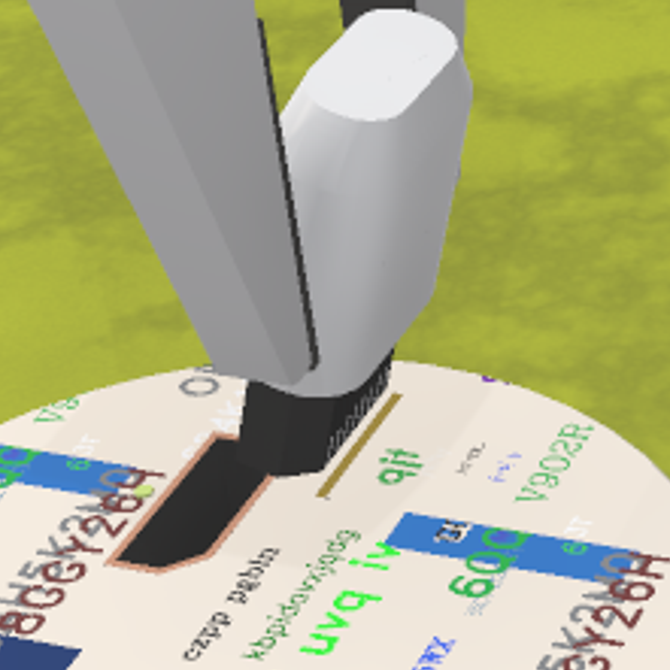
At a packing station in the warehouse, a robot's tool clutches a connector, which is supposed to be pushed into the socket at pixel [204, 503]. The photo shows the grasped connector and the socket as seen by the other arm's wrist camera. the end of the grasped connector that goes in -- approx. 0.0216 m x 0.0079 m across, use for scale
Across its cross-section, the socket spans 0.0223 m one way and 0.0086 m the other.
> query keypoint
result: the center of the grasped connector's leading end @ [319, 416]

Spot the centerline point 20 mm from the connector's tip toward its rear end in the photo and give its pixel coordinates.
[346, 261]

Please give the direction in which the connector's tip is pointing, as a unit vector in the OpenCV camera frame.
[-0.22, 0.78, 0.58]

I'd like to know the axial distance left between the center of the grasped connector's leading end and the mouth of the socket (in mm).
13.7

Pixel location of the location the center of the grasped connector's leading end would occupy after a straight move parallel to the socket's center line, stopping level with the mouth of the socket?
[337, 524]

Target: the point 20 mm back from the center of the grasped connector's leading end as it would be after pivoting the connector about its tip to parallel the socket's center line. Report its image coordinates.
[291, 248]

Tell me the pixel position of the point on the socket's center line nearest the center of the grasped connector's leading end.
[183, 396]

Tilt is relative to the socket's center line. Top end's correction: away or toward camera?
away

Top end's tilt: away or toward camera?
toward

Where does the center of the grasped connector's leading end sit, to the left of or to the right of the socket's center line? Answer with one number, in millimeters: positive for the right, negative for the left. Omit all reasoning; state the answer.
13.0

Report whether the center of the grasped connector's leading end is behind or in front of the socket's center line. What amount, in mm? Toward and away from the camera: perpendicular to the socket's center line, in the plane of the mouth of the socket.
8.1 mm in front

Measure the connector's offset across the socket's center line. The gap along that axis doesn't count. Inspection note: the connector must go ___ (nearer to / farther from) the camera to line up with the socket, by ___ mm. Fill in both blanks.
Farther from, 8.1 mm

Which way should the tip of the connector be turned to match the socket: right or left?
Right
